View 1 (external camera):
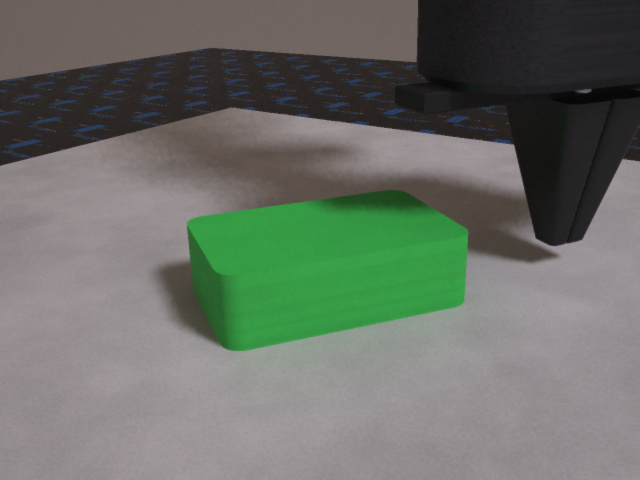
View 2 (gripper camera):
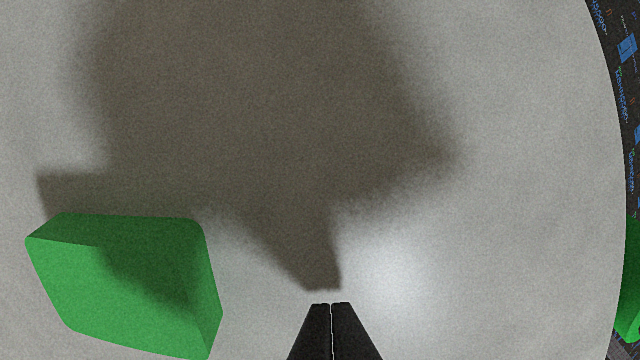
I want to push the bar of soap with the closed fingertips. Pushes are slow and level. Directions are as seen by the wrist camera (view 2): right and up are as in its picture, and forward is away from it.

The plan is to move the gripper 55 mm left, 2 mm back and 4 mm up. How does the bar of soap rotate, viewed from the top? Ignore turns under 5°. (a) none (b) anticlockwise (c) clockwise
a

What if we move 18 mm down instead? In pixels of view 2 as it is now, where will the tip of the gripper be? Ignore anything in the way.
(330, 349)

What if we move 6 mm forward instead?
(330, 304)
